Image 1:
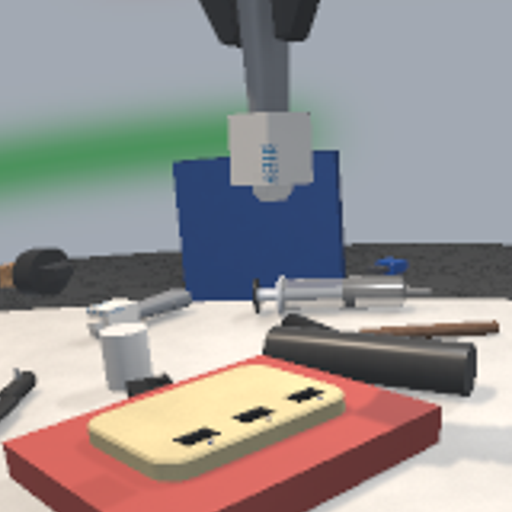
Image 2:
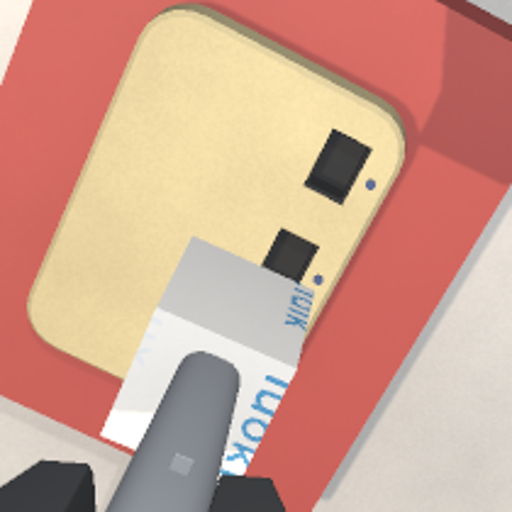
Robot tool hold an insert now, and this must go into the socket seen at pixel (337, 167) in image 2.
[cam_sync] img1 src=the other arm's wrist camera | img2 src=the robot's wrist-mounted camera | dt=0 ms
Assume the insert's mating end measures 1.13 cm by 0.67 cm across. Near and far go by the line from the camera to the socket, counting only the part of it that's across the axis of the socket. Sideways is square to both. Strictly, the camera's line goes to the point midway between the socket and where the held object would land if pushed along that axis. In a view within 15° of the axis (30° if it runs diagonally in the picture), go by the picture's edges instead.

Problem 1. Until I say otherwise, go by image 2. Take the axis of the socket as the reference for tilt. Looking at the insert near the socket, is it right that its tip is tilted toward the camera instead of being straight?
No
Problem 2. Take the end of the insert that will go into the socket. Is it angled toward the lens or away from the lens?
Away from the lens
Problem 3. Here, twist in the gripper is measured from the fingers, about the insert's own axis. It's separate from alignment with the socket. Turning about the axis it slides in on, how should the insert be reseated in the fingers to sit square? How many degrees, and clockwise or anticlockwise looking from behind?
22 degrees anticlockwise
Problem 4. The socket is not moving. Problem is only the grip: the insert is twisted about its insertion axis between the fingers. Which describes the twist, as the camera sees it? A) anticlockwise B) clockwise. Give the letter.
B
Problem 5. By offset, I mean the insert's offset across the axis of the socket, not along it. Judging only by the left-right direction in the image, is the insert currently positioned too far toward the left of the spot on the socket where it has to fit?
Yes
